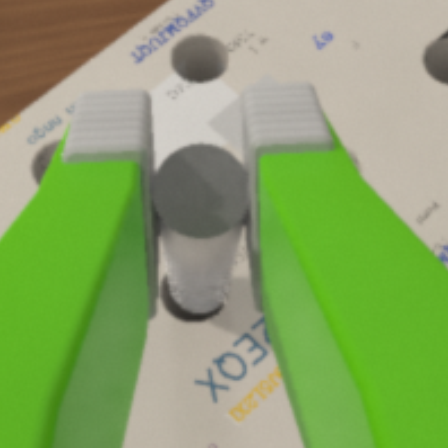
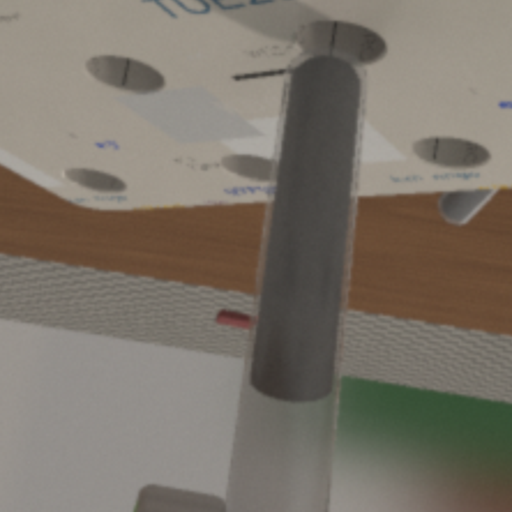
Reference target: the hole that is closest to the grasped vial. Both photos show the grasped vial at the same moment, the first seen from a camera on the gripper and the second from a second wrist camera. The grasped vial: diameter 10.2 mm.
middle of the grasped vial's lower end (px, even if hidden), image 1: (199, 283)
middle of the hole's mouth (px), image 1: (194, 291)
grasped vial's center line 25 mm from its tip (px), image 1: (200, 262)
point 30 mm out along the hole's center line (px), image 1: (189, 212)
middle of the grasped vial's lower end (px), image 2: (326, 72)
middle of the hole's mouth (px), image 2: (339, 44)
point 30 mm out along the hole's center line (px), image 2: (302, 274)
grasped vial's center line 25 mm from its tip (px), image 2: (307, 242)
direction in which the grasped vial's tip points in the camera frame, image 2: [0.13, -0.85, 0.50]
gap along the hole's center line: 4.4 mm
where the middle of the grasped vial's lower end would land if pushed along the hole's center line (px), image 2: (332, 40)
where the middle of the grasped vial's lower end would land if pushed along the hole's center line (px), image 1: (200, 293)
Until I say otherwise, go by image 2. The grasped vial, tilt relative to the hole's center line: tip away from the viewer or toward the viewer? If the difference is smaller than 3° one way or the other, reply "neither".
away
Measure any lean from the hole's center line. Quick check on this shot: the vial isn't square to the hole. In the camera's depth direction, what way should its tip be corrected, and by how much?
Toward the camera, 15.9°
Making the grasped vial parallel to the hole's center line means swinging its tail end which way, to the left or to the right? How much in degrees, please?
left, 2.0°
